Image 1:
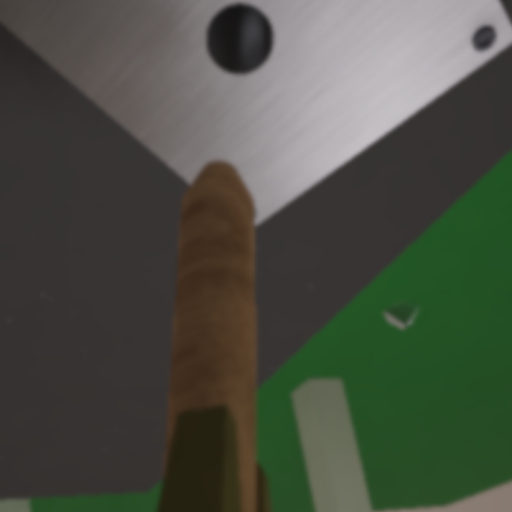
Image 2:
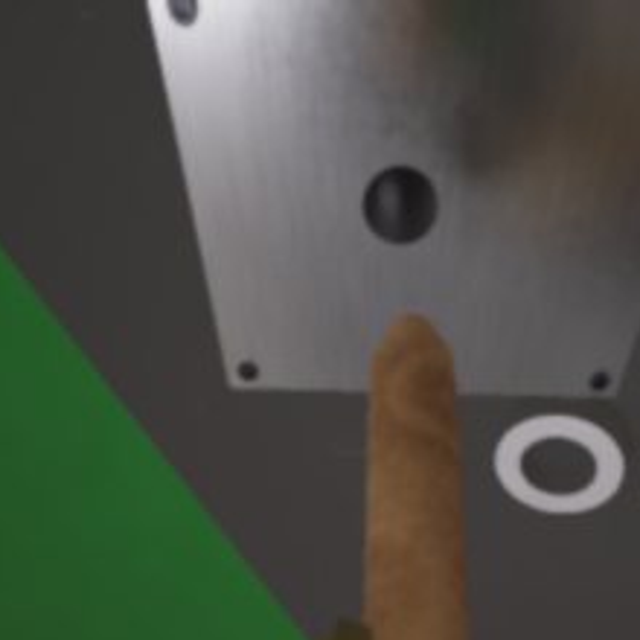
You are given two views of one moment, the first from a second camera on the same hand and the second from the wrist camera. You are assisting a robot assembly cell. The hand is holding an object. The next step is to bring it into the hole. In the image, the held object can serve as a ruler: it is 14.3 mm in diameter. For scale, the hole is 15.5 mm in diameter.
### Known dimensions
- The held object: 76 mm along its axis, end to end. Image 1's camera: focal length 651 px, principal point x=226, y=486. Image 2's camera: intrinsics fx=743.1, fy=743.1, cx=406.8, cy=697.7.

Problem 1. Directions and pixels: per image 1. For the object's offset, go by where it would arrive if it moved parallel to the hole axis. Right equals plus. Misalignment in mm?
-3.7 mm

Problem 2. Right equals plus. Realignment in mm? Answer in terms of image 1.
3.7 mm

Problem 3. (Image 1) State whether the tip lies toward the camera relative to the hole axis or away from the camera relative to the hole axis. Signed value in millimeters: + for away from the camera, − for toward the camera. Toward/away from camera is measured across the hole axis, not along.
1.4

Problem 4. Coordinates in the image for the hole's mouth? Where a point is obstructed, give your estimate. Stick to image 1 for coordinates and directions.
x=239, y=40

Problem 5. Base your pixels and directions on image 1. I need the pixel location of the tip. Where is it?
x=219, y=177

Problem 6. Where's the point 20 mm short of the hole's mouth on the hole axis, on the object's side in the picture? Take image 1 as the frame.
x=239, y=97

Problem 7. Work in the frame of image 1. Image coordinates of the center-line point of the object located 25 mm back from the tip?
x=216, y=272

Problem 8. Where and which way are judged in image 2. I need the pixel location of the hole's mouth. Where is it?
x=400, y=207

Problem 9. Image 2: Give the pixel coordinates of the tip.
x=411, y=334

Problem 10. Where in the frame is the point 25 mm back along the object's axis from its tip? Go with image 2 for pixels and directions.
x=413, y=441

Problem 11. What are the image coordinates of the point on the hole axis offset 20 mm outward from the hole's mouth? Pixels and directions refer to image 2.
x=401, y=269

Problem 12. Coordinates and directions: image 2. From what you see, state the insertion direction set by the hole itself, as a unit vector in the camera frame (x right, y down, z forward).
[-0.01, -0.89, 0.45]

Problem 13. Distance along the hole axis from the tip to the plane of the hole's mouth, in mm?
43.2 mm

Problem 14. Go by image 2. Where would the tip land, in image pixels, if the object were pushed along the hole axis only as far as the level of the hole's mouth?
x=409, y=188

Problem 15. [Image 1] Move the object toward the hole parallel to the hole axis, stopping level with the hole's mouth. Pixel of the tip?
x=223, y=46
